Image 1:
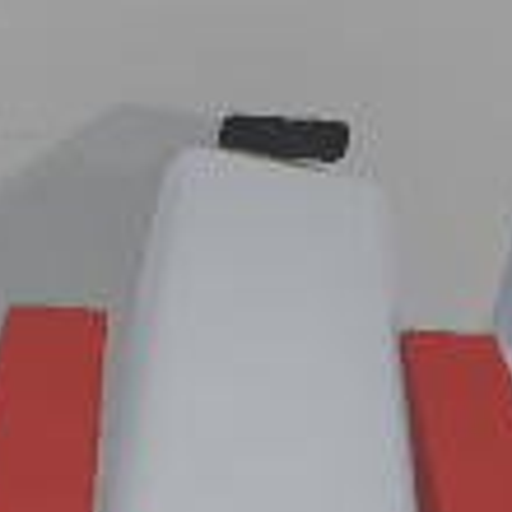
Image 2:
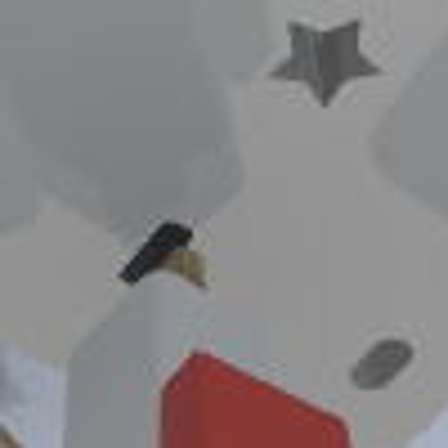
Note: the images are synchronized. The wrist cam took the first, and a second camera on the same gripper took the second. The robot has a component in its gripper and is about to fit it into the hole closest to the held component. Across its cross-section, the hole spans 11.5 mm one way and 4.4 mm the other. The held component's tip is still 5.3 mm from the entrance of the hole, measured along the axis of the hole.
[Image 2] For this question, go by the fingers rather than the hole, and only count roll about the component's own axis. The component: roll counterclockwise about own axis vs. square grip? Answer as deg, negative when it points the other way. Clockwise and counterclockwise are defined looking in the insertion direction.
-6

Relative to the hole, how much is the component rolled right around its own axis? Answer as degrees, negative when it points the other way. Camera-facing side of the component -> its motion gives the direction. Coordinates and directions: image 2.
6

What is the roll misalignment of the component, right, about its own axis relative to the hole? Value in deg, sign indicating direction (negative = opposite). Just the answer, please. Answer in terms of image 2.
6

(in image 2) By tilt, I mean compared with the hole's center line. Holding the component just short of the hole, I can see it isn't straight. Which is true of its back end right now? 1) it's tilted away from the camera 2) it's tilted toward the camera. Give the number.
2

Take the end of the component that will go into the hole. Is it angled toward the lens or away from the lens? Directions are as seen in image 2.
Away from the lens

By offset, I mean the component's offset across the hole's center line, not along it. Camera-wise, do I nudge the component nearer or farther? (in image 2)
farther

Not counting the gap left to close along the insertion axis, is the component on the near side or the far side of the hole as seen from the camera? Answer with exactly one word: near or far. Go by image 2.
near
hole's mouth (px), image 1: [284, 138]
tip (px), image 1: [264, 171]
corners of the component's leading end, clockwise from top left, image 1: [210, 143], [325, 168], [316, 198], [202, 174]
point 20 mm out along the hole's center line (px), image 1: [307, 281]
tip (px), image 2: [165, 278]
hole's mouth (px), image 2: [156, 255]
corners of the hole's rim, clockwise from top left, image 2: [166, 217], [197, 232], [146, 292], [115, 277]
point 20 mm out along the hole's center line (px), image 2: [152, 397]
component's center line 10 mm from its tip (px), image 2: [168, 342]
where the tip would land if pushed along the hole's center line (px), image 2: [165, 244]
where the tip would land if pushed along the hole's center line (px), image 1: [259, 137]

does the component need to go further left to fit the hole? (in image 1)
no

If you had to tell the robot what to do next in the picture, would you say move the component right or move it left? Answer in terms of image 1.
I'd say move it right.

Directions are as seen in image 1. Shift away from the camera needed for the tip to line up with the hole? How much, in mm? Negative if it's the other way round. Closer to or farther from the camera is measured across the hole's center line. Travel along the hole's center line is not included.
0
